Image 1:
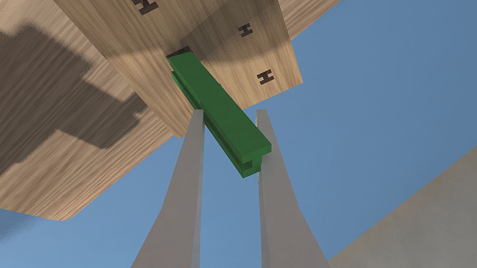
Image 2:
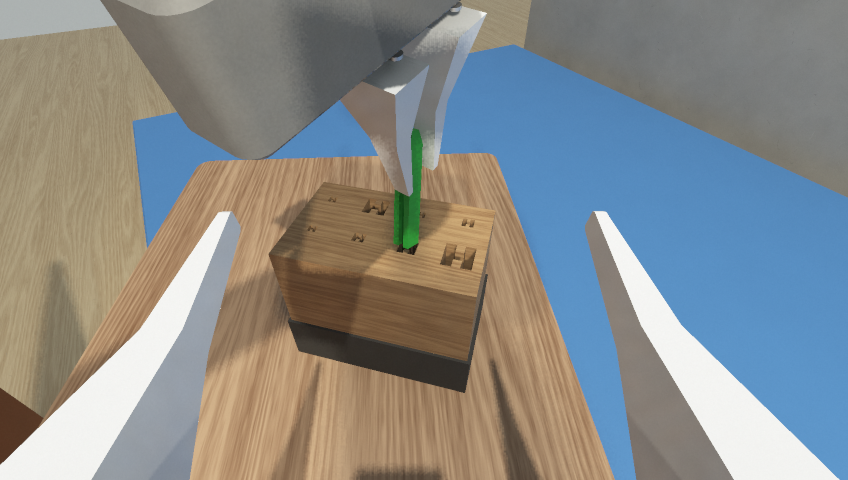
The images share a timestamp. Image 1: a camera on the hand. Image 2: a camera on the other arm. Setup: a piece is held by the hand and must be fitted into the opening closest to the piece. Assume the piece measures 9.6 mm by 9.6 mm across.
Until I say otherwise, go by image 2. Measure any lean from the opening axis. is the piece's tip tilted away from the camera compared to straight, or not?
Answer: no
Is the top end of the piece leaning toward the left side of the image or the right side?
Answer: Right side
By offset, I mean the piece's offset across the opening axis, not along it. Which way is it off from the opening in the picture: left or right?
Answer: Left
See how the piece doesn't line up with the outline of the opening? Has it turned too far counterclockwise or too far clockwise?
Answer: clockwise
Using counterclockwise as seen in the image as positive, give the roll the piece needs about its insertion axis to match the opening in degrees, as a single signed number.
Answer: 21
